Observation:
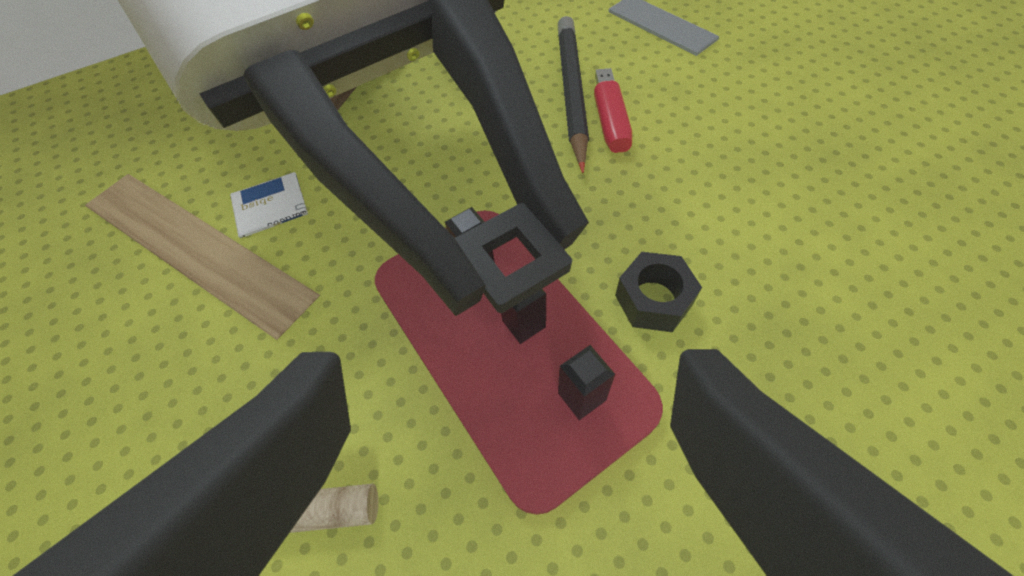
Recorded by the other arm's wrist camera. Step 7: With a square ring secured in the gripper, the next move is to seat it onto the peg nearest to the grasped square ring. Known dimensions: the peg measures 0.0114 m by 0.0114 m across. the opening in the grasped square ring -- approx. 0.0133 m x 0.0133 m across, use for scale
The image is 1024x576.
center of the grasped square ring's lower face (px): [511, 261]
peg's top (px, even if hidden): [520, 286]
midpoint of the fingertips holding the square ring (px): [520, 270]
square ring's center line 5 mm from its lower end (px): [511, 252]
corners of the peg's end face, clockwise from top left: [504, 284], [523, 272], [537, 288], [517, 301]
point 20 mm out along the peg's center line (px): [517, 249]
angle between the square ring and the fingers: 73 deg
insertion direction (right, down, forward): [0.04, 0.51, 0.86]
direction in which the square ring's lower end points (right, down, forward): [-0.02, 0.49, 0.87]
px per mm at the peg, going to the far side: 2.7
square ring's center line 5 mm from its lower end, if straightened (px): [510, 251]
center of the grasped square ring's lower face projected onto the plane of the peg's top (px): [512, 267]
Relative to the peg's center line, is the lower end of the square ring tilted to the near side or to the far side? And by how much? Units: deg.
2 deg to the far side
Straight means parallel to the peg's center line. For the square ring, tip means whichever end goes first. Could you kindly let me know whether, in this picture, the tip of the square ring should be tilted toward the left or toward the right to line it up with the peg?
The tip should be tilted toward the right.
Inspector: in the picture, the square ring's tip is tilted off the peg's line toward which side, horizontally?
Left
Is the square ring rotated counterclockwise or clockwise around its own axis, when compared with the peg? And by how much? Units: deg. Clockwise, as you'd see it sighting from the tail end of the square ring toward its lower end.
0 deg
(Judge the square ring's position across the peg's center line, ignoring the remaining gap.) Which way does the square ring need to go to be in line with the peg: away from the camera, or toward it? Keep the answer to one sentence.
It needs to go toward the camera.
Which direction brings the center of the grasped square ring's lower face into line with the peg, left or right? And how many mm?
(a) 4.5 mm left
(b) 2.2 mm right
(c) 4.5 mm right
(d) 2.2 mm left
b
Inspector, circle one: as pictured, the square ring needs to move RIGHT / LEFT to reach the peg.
Right
